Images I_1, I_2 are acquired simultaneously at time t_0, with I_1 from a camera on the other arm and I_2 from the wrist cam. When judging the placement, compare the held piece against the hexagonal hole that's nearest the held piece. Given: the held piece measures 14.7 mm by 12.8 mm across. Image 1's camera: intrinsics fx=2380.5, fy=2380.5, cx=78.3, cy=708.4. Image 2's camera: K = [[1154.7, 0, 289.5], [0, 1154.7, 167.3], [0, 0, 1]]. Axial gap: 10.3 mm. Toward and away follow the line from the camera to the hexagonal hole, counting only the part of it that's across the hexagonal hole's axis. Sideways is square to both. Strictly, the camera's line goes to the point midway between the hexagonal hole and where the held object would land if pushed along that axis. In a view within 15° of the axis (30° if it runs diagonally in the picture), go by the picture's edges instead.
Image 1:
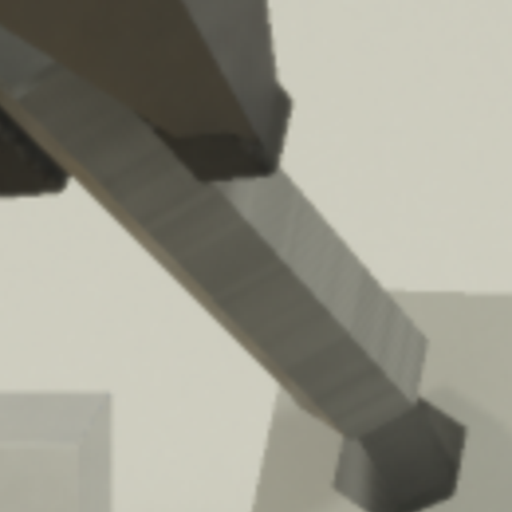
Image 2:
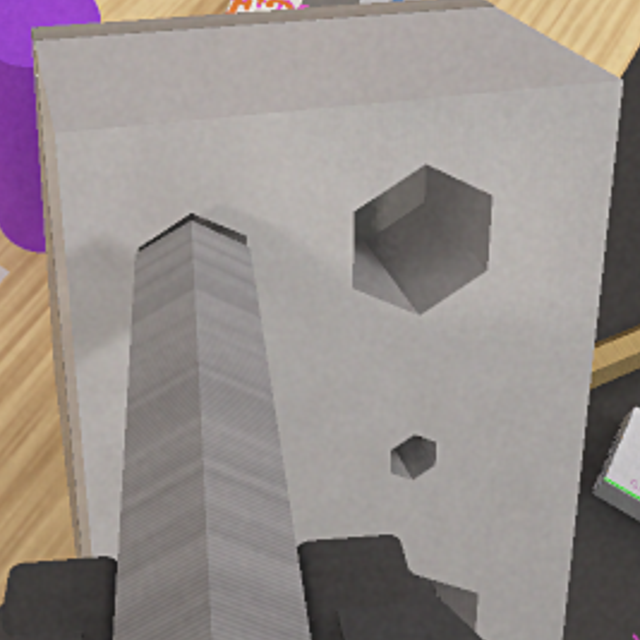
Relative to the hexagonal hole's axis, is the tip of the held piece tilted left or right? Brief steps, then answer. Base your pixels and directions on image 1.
Tip at [367, 378]
50 mm back along its center line: [133, 123]
If it were straight, that would be at [216, 125]
The difference has a component of 70.1 px left
At about 11.9 px/mm, that's 70.1 / 11.9 = 5.9 mm
Its back end leans asin(5.9 / 50) = 7° that way, so its tip points right
Answer: Right
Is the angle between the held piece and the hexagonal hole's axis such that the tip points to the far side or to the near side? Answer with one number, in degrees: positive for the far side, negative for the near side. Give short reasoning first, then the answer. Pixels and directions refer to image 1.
Tip at [367, 378]
50 mm back along its center line: [133, 123]
If it were straight, that would be at [216, 125]
The difference has a component of 51.4 px to the far side
At about 9.52 px/mm, that's 51.4 / 9.52 = 5.4 mm
Its back end leans asin(5.4 / 50) = 6° that way, so its tip points to the near side
Answer: -6
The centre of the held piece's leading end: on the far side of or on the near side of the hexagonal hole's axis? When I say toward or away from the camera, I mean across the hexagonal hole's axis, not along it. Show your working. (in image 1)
Image 1: tip at [367, 378], hexagonal hole at [399, 458]
Image 2: tip at [194, 277], hexagonal hole at [193, 270]
Let g be the gap along the axis, d the offset away from image 1's camera, and s the offset to the right in image 1
s ≈ 1.5 mm
In image 1 it looks 8.7 mm out along the axis: 0.47 g + 0.89 d - 0.01 s = 8.7
In image 2 it looks 0.8 mm out along the axis: 0.48 g - 0.82 d - 0.32 s = 0.8
Solving: g = 10.2 mm, d = 4.4 mm
Answer: Far side
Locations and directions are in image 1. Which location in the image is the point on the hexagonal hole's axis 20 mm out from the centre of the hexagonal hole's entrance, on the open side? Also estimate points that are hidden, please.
[350, 378]
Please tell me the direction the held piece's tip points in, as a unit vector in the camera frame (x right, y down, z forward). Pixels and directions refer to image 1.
[0.50, 0.33, 0.80]
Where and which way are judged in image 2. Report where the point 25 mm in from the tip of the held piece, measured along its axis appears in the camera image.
[200, 399]
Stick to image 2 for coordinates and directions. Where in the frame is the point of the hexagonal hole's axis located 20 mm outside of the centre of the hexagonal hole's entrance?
[227, 353]
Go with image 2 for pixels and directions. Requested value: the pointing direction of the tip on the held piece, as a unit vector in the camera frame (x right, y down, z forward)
[-0.10, -0.37, 0.93]
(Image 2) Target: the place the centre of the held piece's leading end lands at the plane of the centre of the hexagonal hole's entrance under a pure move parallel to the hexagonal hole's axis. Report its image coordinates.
[178, 239]
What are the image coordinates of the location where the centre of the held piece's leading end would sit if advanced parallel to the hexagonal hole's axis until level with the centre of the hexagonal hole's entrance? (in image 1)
[392, 419]
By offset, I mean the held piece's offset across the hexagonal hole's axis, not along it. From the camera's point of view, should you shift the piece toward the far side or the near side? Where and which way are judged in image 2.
The far side
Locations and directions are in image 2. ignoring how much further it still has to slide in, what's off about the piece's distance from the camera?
it's too close
